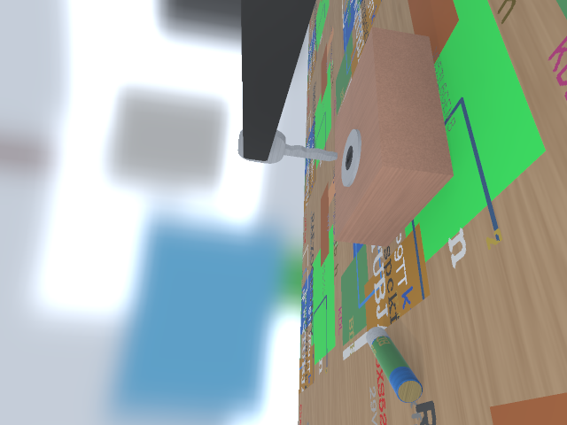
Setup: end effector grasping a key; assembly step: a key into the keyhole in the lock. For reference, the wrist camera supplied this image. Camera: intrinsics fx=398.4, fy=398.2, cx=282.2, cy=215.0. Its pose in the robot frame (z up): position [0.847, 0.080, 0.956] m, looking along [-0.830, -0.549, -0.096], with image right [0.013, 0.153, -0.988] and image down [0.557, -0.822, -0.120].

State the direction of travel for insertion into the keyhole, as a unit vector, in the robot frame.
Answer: [0.00, 0.00, -1.00]
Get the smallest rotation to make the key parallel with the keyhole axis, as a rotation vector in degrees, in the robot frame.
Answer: [0, 0, 0]
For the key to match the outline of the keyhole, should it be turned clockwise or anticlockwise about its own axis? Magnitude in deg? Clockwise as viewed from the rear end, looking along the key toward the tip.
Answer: Hard to tell from this view: probably between 4.0° clockwise and 33.0° anticlockwise. A closer look or another angle would help.
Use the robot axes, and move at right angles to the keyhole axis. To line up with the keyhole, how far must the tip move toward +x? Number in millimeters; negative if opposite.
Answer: 0
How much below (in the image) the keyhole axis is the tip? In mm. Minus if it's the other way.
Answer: 0
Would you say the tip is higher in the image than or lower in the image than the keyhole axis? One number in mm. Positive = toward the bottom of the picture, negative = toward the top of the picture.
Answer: 0
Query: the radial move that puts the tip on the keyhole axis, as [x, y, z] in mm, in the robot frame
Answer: [-0.1, -0.1, 0.0]
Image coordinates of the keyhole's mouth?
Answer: x=349, y=158
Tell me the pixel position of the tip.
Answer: x=337, y=156
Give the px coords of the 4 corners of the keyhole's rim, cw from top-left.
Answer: x=351, y=150, x=351, y=156, x=347, y=164, x=347, y=159
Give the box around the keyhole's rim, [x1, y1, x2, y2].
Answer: [347, 150, 351, 164]
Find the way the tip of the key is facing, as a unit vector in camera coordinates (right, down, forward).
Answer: [0.99, 0.12, 0.10]
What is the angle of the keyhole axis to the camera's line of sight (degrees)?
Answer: 76.2°
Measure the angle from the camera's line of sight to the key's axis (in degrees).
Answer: 77.9°
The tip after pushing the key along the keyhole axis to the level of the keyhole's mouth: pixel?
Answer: x=349, y=157
